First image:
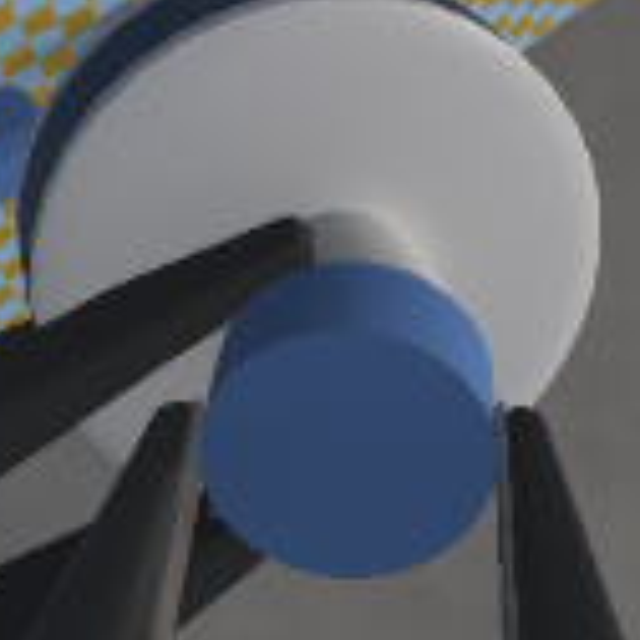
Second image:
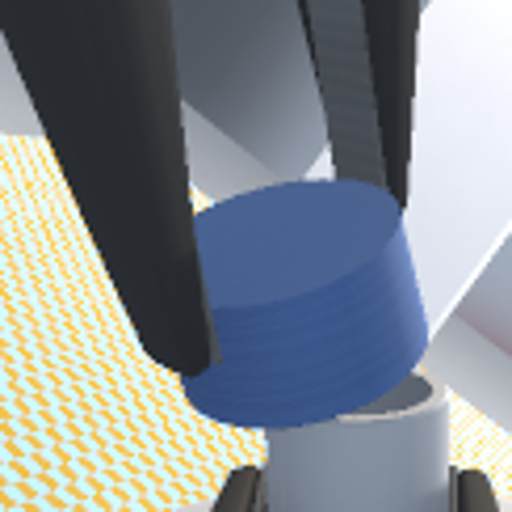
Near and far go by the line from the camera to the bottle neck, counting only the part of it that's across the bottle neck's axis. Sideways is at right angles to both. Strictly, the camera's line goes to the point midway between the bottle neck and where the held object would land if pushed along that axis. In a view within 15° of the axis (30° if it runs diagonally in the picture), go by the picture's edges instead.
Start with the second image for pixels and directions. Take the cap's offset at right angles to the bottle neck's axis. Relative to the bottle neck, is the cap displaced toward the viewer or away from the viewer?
Toward the viewer
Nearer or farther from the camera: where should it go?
farther
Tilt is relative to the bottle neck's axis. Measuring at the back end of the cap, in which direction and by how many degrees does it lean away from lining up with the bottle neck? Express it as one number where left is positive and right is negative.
+13°
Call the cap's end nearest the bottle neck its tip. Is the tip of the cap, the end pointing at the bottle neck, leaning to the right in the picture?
Yes
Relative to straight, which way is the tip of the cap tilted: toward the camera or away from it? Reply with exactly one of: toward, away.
away
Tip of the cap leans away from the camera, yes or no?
Yes
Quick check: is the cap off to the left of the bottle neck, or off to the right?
It's off to the left.
